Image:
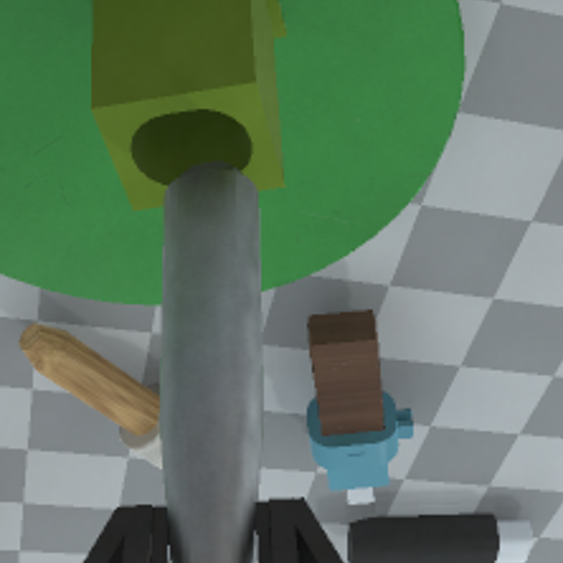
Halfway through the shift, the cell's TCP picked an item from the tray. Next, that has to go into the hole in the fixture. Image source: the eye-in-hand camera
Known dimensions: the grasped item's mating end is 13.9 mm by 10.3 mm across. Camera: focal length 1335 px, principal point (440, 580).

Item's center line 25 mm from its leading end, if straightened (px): (217, 307)
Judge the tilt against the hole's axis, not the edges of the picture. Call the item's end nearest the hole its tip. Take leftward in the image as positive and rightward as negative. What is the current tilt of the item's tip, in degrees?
-1.7°
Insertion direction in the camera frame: [-0.11, -0.87, 0.49]
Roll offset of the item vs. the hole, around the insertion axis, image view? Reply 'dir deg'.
ccw 3.0
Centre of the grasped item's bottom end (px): (211, 178)
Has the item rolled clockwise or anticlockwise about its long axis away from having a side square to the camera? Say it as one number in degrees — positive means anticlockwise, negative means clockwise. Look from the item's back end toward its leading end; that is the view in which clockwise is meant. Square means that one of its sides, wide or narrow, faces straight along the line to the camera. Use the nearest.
17.2
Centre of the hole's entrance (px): (191, 149)
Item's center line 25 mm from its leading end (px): (211, 308)
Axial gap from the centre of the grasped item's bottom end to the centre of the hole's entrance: 0.3 mm
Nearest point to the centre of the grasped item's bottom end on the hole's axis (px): (191, 151)
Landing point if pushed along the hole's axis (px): (211, 177)
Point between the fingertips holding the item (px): (212, 515)
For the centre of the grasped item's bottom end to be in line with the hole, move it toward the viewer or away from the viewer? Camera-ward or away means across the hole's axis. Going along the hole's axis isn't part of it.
Toward
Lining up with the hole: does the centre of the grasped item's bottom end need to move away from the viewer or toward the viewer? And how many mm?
Toward, 5.2 mm
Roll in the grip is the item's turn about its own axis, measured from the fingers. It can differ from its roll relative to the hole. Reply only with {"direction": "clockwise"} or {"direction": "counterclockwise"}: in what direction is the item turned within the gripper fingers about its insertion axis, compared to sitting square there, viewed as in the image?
{"direction": "counterclockwise"}
